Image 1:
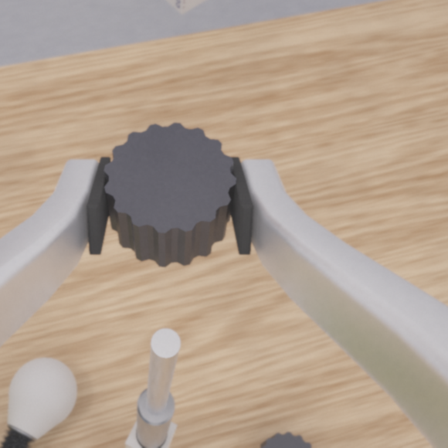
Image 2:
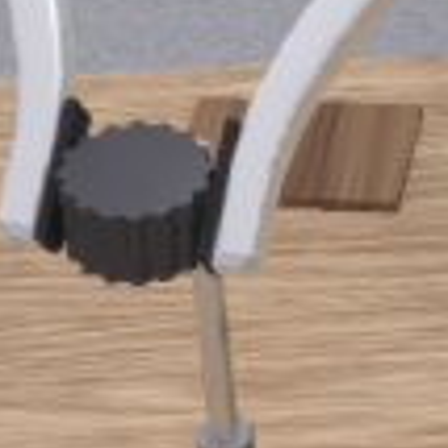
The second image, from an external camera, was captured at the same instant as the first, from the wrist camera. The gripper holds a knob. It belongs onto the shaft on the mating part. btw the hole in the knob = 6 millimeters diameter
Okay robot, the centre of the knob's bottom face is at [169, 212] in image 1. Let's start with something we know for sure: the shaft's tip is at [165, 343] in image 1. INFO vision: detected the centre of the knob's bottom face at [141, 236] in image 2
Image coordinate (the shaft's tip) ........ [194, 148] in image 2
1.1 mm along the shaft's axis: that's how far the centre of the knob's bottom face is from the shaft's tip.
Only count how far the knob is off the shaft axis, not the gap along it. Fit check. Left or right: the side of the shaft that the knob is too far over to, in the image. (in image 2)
Left
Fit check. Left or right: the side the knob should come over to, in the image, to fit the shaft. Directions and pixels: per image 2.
Right
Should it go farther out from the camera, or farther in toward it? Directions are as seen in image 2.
Farther out from the camera, 25.5 mm.
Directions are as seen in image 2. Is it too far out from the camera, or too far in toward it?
Too far in toward the camera, 25.5 mm.
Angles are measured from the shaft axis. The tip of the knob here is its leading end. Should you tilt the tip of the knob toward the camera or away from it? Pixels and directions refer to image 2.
toward
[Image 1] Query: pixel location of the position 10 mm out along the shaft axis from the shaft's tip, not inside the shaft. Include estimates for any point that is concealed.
[168, 327]
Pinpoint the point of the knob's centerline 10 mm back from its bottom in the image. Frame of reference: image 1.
[169, 187]
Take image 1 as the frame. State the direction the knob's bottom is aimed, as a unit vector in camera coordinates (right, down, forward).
[0.00, 0.56, 0.83]
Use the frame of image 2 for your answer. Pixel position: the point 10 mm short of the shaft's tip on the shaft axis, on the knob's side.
[189, 101]
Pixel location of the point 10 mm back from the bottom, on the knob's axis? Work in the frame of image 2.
[137, 190]
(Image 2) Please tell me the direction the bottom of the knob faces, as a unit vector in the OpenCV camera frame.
[-0.04, 0.81, 0.59]
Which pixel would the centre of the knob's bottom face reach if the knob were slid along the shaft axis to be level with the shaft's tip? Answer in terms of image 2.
[141, 241]
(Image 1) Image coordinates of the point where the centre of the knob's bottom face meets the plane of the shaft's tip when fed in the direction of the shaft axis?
[169, 214]
